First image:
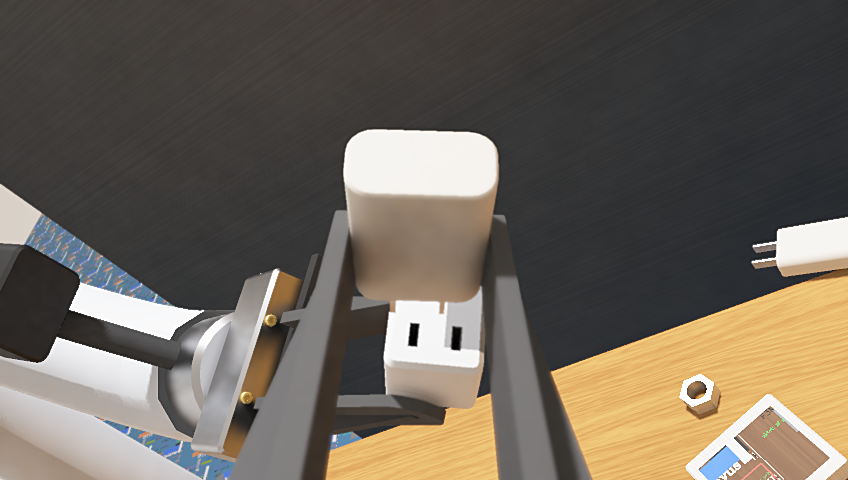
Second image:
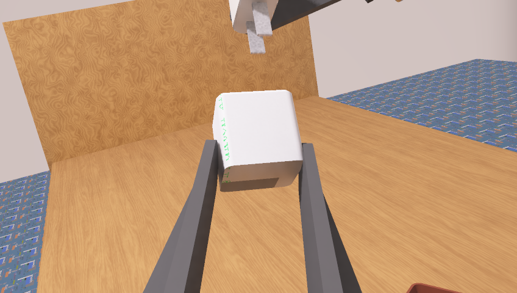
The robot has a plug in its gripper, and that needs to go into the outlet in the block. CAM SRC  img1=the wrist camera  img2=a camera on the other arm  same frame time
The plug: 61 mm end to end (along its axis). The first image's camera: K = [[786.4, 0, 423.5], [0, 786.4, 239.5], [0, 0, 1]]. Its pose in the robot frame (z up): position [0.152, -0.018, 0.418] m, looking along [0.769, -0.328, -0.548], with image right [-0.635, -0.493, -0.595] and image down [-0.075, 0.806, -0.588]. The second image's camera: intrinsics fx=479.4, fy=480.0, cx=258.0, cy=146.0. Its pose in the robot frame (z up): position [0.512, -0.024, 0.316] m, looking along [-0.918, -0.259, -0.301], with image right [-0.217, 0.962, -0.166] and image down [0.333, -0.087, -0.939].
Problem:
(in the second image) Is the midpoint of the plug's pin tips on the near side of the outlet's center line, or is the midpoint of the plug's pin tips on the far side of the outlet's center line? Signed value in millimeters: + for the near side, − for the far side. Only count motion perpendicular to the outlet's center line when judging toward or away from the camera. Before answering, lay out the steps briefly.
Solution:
The second image: tip at (261, 44), outlet at (261, 106)
The first image: tip at (417, 303), outlet at (435, 336)
Let g be the gap along the axis, d the offset away from the second image's camera, and s the offset to the right in the second image
s ≈ 4.5 mm
In the second image it looks 25.4 mm out along the axis: 0.89 g - 0.46 d + 0.01 s = 25.4
In the first image it looks -5.3 mm across the axis (right is positive): 0.97 d - 0.25 s = -5.3
Solving: g = 26.3 mm, d = -4.3 mm
Final answer: 4.3
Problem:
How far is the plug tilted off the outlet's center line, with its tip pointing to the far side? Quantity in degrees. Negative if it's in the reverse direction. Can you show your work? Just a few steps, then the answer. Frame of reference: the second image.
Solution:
Tip at (261, 44)
20 mm back along its center line: (254, 6)
If it were straight, that would be at (254, 6)
The difference has a component of 0.0 px to the near side
At about 1.49 px/mm, that's 0.0 / 1.49 = 0.0 mm
Its rear end leans asin(0.0 / 20) = 0° that way
Final answer: 0
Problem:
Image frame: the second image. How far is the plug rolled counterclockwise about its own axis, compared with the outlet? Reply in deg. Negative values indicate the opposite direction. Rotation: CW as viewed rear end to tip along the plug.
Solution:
4
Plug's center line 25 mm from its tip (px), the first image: (418, 255)
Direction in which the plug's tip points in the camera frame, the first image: [-0.02, 0.53, 0.85]
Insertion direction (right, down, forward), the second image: [0.14, 0.91, -0.38]
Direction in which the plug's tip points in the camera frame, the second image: [0.14, 0.91, -0.38]
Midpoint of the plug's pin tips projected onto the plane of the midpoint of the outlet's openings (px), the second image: (271, 99)
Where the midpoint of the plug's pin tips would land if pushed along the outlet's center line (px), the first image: (416, 345)
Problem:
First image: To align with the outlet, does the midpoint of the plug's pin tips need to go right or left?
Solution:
Right
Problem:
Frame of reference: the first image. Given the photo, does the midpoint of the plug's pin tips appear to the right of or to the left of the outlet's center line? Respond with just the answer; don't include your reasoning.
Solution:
Left
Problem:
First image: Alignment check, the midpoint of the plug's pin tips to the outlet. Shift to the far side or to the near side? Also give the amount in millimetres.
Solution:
3.1 mm to the far side
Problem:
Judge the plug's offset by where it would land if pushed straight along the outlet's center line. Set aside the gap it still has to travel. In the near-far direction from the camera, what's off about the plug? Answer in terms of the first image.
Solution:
It's too near the camera.
